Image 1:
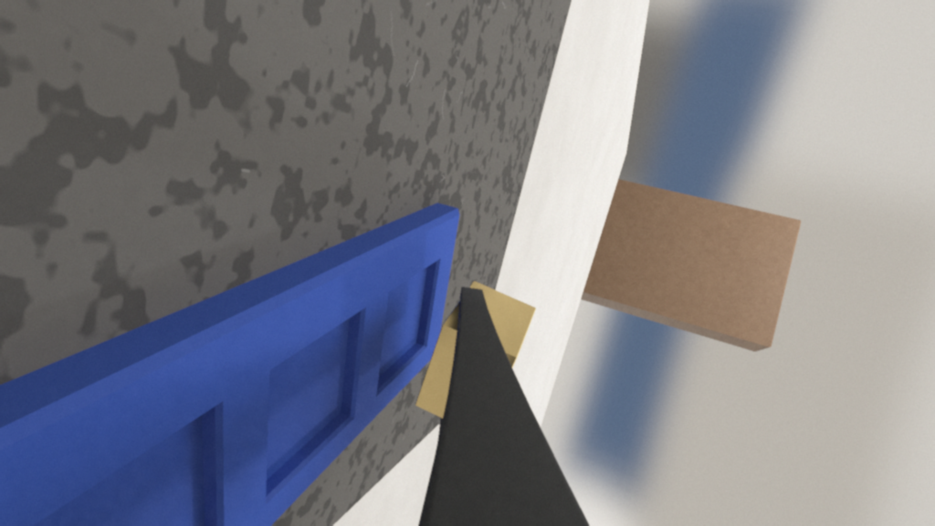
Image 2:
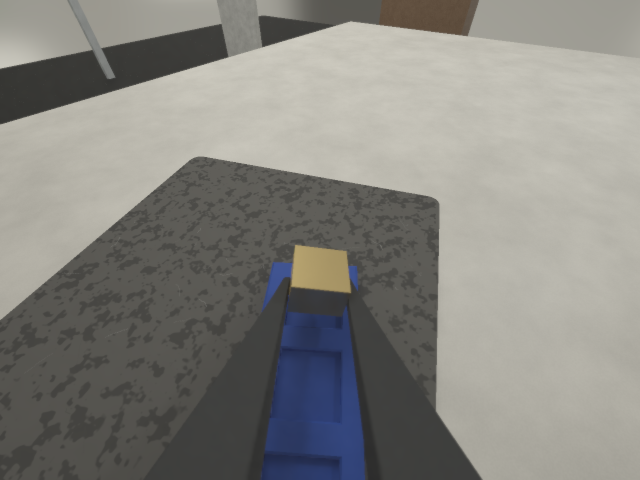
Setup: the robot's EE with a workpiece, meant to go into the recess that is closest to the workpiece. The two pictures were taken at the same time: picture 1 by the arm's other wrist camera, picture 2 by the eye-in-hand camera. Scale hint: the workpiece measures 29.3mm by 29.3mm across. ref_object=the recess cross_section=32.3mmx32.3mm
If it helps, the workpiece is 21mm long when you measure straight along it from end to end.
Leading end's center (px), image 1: x=445, y=340
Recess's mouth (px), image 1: x=410, y=323
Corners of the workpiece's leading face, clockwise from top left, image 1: x=473, y=280, x=447, y=352, x=414, y=405, x=442, y=324
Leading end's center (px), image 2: x=315, y=292
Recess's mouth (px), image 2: x=314, y=301
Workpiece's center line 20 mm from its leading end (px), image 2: x=320, y=268
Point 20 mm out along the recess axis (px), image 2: x=314, y=282
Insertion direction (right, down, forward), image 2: [0.00, 0.68, 0.73]
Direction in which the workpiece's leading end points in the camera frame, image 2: [-0.17, 0.74, 0.66]
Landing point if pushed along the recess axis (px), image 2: x=315, y=303
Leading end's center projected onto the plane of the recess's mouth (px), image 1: x=407, y=326
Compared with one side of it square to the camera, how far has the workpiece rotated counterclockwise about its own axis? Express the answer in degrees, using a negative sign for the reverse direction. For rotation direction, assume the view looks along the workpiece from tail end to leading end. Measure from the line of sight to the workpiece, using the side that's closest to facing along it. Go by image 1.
35
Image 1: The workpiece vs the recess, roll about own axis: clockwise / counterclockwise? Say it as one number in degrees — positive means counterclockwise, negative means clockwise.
3
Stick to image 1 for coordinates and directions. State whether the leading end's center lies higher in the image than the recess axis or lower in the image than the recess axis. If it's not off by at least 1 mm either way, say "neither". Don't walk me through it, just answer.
Lower
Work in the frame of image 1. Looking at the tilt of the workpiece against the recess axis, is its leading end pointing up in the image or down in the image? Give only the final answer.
Up
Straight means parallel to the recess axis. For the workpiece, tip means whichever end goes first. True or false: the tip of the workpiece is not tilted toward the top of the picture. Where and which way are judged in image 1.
False
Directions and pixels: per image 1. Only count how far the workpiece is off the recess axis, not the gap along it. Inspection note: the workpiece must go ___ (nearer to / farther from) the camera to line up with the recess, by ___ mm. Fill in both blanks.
Farther from, 1 mm
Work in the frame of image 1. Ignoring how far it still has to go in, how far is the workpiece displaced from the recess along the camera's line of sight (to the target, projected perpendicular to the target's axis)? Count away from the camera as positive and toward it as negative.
-1 mm
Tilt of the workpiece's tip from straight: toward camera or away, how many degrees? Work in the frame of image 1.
Toward, 10°
